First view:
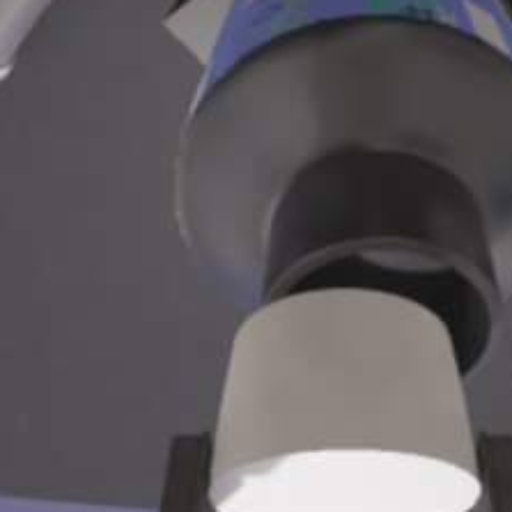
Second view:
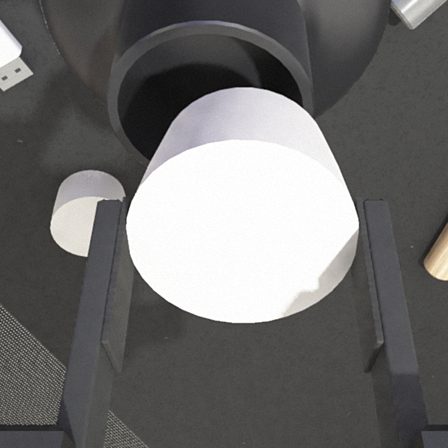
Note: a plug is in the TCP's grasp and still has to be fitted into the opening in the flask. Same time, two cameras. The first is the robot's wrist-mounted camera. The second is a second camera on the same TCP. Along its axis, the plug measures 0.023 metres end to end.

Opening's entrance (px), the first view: [382, 335]
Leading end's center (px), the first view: [342, 349]
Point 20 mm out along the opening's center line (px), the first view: [386, 440]
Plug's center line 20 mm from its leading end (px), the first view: [344, 482]
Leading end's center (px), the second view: [244, 165]
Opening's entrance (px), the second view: [210, 116]
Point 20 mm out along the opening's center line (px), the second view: [206, 195]
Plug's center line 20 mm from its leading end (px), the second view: [242, 232]
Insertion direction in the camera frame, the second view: [0.00, -0.78, 0.63]
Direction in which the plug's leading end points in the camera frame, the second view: [0.01, -0.62, 0.79]
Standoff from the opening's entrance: 8 mm
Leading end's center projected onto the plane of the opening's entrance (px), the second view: [244, 137]
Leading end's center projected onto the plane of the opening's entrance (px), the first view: [342, 311]

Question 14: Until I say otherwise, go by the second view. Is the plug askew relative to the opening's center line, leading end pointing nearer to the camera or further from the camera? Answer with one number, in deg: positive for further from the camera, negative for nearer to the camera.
13

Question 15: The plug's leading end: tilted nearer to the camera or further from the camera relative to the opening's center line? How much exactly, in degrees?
Further, 13°

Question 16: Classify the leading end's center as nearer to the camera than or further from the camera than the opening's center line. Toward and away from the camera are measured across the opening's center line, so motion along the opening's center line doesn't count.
Further

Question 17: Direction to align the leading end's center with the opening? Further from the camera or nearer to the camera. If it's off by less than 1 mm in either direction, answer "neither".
Nearer

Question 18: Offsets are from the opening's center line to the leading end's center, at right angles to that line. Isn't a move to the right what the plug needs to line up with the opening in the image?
No

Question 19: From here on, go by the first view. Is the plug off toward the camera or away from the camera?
toward the camera
